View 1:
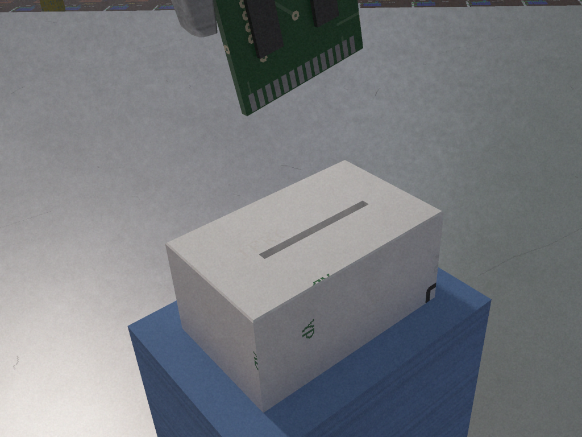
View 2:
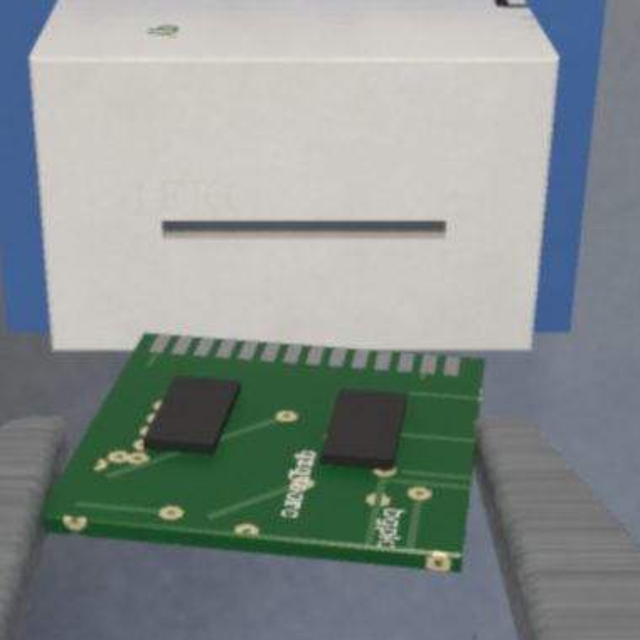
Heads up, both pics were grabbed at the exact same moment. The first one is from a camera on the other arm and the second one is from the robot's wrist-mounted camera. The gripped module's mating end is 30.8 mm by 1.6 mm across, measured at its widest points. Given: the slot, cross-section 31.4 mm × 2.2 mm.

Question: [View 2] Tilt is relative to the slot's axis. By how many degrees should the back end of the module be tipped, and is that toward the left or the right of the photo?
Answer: 10°, toward the right.

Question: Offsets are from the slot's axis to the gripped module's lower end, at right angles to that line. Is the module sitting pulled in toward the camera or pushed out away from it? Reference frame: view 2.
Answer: Pulled in toward the camera, 2 mm.

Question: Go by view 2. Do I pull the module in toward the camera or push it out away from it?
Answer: Push it out away from the camera, 2 mm.

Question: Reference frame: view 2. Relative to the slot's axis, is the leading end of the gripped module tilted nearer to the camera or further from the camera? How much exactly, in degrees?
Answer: 1 degree further
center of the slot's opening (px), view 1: [316, 228]
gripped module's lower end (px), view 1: [305, 80]
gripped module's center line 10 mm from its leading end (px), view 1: [296, 33]
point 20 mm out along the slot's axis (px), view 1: [314, 151]
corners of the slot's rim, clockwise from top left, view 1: [258, 254], [362, 200], [369, 204], [264, 259]
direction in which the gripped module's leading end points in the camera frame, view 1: [0.18, 0.74, 0.65]
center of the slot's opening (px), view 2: [304, 229]
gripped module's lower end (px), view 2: [312, 352]
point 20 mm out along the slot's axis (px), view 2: [308, 303]
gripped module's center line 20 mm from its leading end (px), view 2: [274, 462]
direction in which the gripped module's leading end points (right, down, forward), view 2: [0.17, -0.49, 0.86]
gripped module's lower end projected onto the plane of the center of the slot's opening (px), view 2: [304, 212]
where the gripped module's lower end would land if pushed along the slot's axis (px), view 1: [310, 224]

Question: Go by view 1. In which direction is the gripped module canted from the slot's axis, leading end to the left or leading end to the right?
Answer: right

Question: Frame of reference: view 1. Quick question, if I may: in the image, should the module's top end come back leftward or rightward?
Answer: It should come back 8° rightward.

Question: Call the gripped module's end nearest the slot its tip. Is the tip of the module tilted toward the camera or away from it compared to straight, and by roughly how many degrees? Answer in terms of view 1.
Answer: Away from the camera, 6°
